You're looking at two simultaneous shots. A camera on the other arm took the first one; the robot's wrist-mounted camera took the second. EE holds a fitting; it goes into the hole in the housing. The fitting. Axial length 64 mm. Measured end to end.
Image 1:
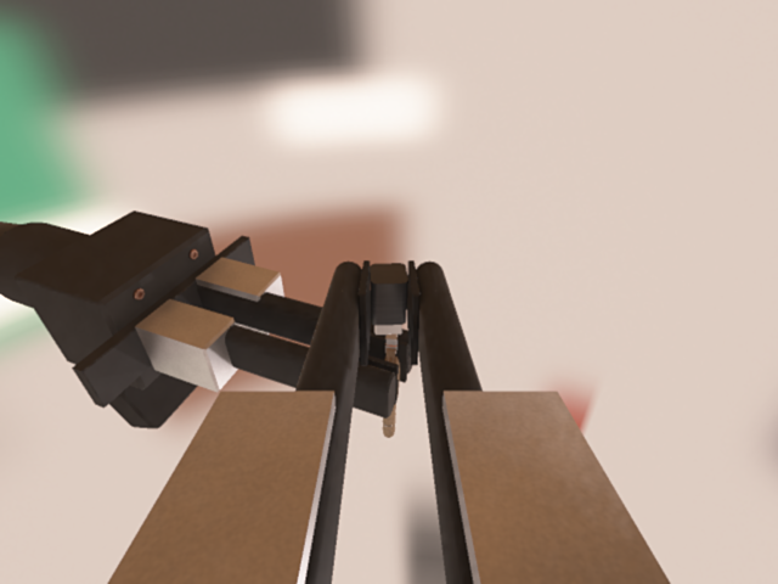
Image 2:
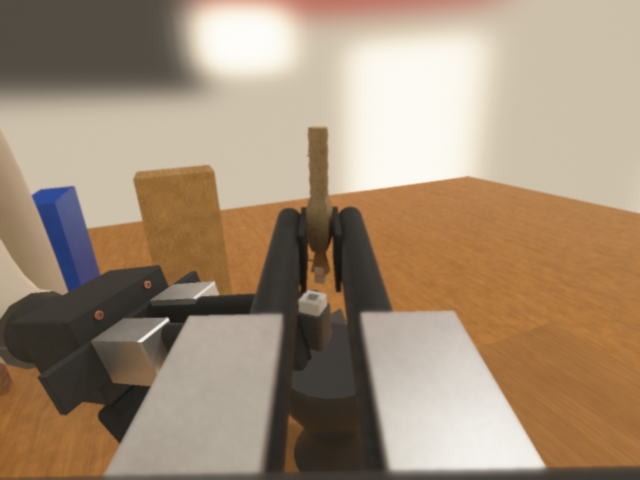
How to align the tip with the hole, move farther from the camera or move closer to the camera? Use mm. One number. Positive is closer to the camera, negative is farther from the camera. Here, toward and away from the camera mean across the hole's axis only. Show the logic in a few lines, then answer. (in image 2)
Image 2: tip at (320, 281), hole at (312, 296)
Image 1: tip at (391, 335), hole at (387, 326)
Let g be the gap along the axis, d the offset away from image 2's camera, and s the offset to the right in image 2
s ≈ 4.0 mm
In image 2 it looks 6.5 mm out along the axis: 0.84 g + 0.54 d - 0.01 s = 6.5
In image 1 it looks 1.6 mm across the axis (right is positive): 0.93 d + 0.38 s = 1.6
Solving: g = 7.7 mm, d = 0.1 mm
Answer: 0.1
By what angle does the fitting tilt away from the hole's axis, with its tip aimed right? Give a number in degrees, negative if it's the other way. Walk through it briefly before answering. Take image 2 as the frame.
Tip at (320, 281)
50 mm back along its center line: (318, 166)
If it were straight, that would be at (314, 165)
The difference has a component of 3.8 px right
At about 2.66 px/mm, that's 3.8 / 2.66 = 1.4 mm
Its rear end leans asin(1.4 / 50) = 2° that way, so its tip points left
Answer: -2
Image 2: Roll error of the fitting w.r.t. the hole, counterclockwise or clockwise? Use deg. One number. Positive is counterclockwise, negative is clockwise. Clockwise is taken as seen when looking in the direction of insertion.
7
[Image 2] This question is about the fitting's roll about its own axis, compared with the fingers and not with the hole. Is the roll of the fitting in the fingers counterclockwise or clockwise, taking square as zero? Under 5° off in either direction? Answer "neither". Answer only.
Clockwise
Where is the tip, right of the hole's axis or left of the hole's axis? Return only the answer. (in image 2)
Right
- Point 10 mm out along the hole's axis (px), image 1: (387, 346)
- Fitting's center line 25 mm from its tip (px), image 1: (390, 377)
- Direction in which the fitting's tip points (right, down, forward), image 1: [0.02, -0.79, -0.62]
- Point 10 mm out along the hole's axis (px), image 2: (311, 277)
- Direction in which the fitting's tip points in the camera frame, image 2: [0.02, 0.91, 0.41]
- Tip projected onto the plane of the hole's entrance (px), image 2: (321, 296)
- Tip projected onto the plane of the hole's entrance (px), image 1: (392, 320)
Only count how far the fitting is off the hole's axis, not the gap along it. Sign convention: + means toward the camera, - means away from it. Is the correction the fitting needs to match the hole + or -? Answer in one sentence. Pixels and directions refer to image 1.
The correction is +.
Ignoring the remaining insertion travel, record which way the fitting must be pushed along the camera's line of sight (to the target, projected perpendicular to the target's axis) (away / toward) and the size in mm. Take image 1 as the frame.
Toward, 3.7 mm
